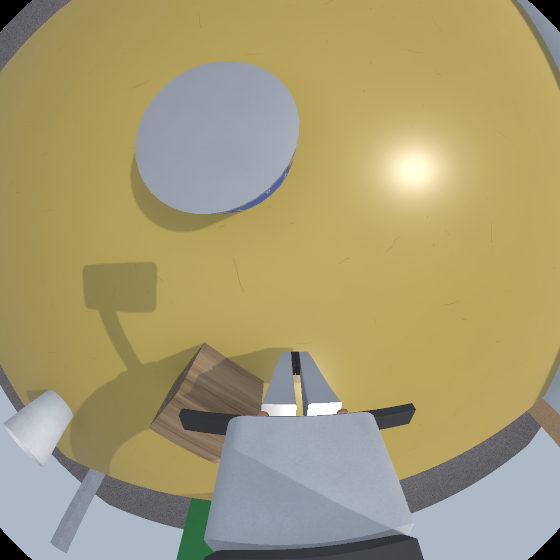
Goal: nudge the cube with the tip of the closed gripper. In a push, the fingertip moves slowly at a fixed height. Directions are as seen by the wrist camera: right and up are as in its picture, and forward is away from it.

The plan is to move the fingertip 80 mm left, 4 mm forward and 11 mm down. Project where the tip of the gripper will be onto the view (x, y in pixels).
[184, 364]

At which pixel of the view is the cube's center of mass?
[208, 405]

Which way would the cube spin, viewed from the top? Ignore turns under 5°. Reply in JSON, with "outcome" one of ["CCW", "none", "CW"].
{"outcome": "CCW"}

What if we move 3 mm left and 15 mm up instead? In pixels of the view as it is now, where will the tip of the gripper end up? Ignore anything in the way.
[290, 335]
